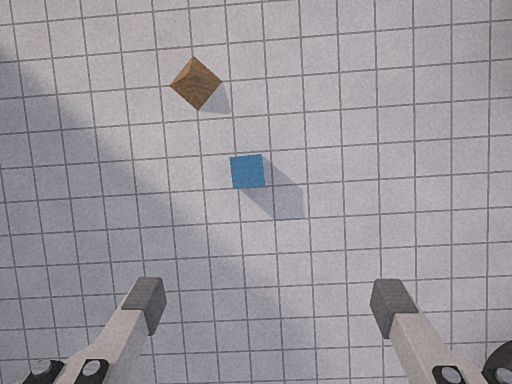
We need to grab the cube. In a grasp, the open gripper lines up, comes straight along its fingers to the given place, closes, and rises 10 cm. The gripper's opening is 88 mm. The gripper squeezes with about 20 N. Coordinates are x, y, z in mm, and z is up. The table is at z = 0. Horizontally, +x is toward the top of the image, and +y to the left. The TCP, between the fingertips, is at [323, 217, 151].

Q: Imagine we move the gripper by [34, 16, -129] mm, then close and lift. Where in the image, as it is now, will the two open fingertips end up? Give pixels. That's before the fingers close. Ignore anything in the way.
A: [198, 188] and [299, 187]

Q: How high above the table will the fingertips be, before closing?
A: 21 mm

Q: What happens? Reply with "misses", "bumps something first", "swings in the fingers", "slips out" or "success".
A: success
